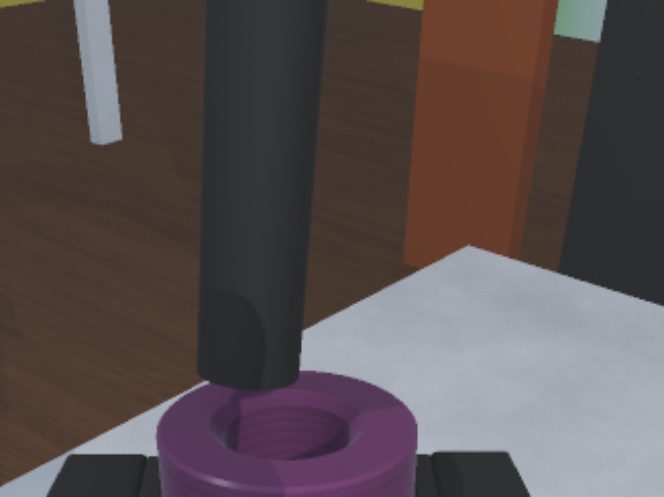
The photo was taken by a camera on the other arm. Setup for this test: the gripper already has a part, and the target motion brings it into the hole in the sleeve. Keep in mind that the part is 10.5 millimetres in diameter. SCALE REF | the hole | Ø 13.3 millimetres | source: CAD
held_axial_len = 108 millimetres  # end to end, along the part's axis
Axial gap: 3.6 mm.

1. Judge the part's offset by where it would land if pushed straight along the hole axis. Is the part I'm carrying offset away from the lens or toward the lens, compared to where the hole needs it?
It's offset away from the lens.
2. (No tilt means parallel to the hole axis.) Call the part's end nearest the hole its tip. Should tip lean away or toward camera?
away
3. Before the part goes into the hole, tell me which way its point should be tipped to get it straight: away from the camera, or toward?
Away
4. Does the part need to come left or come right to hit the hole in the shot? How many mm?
Right, 3.9 mm
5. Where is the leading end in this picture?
[248, 372]
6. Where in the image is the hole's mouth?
[287, 422]
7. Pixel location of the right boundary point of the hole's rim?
[352, 420]
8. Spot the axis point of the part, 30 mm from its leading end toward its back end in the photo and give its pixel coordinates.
[264, 46]
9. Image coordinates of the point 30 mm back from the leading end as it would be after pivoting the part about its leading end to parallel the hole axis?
[233, 47]
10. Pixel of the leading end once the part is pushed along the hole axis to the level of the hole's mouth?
[249, 404]
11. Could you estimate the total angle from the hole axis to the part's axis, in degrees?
8°
